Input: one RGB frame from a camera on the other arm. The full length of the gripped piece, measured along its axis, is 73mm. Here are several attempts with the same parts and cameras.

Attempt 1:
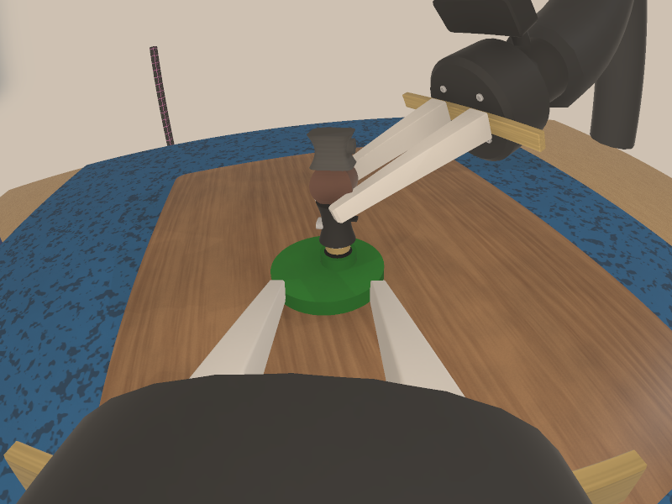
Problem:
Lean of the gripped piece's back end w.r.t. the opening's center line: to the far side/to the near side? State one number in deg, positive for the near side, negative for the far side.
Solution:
0
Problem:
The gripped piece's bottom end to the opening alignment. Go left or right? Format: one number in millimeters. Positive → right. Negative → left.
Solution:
0.0
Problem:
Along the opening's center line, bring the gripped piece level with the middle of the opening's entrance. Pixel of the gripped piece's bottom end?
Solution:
[338, 250]
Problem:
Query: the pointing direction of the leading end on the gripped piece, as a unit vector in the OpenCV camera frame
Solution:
[0.05, 0.83, 0.55]

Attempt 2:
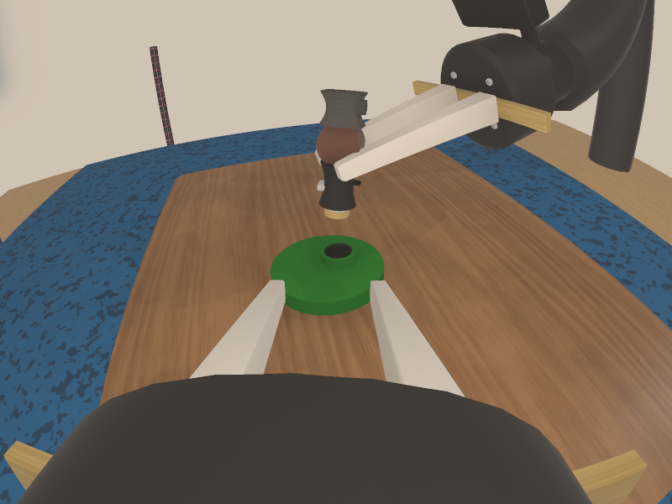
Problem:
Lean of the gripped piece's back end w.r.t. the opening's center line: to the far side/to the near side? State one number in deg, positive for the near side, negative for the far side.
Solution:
-3
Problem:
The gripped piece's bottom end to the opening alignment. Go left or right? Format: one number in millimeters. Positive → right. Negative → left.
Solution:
-0.5
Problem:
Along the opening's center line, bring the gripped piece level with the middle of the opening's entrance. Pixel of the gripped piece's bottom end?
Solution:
[338, 245]
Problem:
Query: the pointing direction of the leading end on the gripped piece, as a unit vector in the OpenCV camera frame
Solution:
[-0.06, 0.86, 0.51]

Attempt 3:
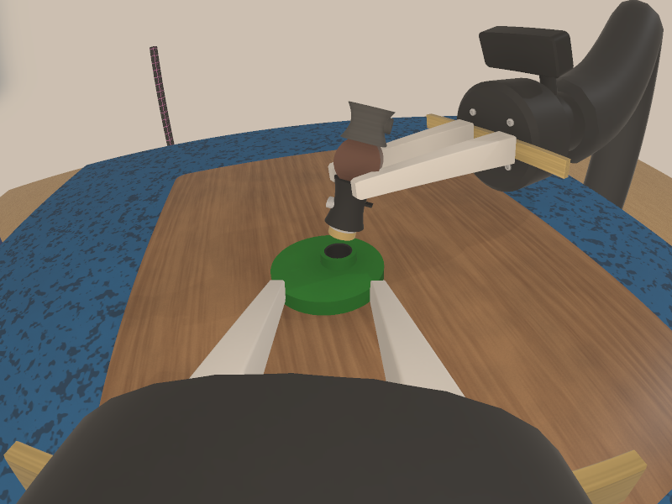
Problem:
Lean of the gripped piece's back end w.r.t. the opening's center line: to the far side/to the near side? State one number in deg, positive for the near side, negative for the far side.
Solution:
-9
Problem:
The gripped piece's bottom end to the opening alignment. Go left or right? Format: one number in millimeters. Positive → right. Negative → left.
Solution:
-2.5
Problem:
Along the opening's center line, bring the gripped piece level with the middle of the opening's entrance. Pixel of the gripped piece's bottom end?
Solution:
[342, 261]
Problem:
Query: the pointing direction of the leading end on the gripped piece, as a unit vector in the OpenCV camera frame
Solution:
[-0.21, 0.89, 0.41]

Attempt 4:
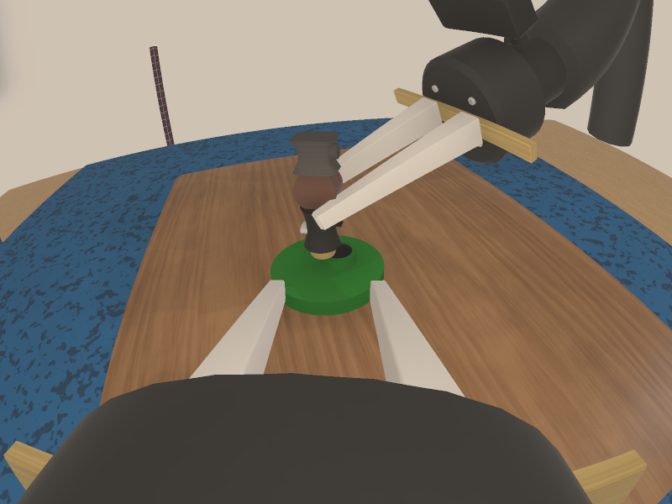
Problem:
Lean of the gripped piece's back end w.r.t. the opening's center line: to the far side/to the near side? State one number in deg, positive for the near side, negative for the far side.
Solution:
1
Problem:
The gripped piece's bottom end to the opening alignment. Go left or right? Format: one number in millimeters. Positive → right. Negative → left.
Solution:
9.3
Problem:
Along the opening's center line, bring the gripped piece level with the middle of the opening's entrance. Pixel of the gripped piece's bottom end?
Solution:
[323, 253]
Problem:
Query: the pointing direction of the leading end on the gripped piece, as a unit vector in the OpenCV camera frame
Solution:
[0.04, 0.82, 0.57]

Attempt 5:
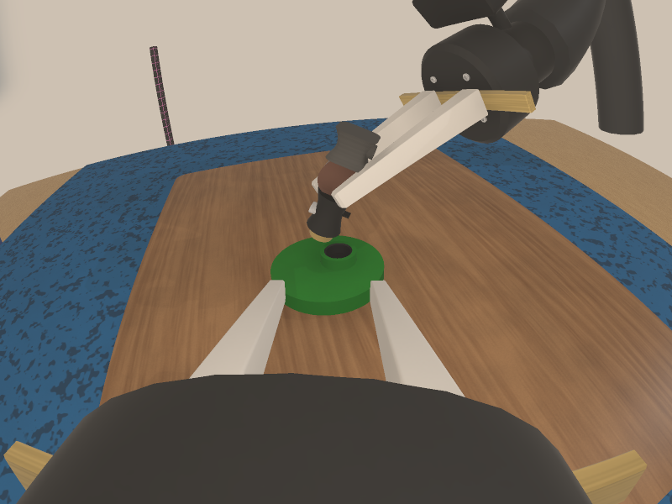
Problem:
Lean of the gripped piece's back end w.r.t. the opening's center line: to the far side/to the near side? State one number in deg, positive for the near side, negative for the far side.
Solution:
7
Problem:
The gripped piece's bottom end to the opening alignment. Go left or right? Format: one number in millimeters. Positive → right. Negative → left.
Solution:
10.2
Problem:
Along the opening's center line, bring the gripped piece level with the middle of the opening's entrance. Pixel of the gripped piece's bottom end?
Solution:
[321, 241]
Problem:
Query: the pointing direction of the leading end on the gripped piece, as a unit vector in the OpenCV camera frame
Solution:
[-0.30, 0.73, 0.61]

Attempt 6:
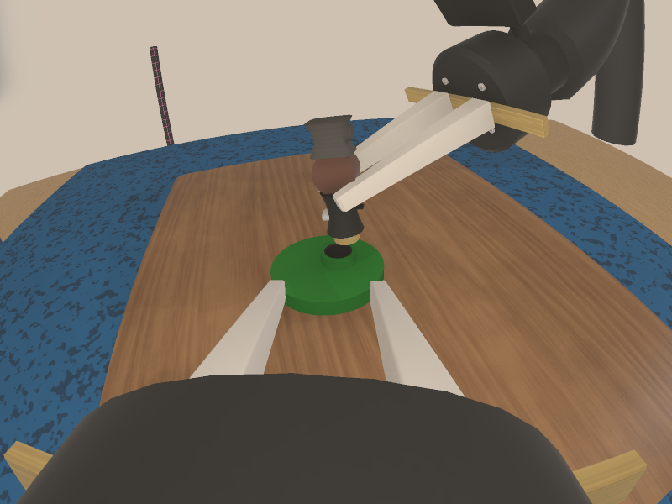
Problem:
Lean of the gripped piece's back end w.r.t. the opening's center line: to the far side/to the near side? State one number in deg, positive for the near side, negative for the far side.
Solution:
-2
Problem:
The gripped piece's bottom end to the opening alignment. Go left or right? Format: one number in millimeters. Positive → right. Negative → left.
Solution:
-5.8
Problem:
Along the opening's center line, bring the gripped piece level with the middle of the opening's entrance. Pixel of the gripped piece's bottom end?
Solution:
[347, 250]
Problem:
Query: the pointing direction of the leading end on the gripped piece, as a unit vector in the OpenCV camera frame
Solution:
[0.15, 0.84, 0.52]

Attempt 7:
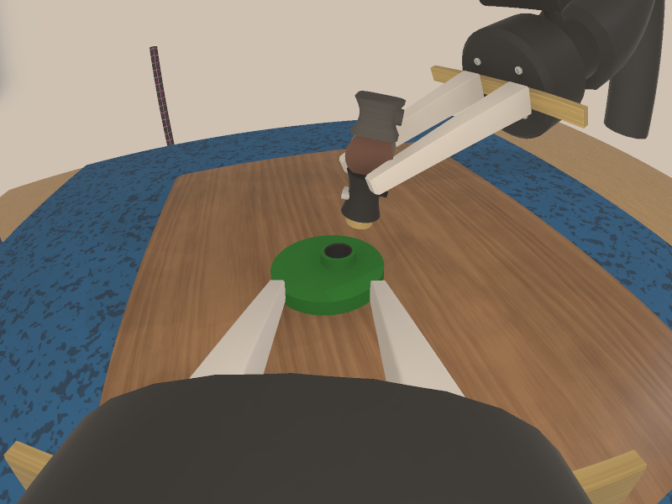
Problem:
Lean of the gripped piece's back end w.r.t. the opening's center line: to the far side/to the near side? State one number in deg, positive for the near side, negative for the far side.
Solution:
5
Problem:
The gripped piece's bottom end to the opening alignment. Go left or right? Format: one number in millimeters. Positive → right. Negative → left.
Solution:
-13.0
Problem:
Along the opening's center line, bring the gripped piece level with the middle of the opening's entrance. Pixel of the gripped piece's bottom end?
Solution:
[359, 254]
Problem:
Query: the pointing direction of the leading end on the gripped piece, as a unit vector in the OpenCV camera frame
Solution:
[-0.12, 0.78, 0.61]

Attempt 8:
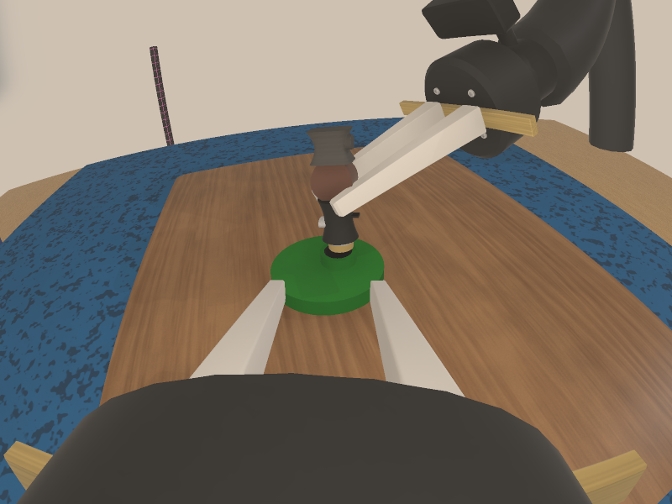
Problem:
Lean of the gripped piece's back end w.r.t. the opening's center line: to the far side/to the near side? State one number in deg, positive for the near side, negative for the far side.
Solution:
-6
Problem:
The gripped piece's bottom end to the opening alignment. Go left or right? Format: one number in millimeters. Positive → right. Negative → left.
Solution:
-2.1
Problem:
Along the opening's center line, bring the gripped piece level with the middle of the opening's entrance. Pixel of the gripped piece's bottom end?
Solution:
[341, 249]
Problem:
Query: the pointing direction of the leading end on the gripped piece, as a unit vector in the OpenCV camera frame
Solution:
[0.09, 0.88, 0.46]
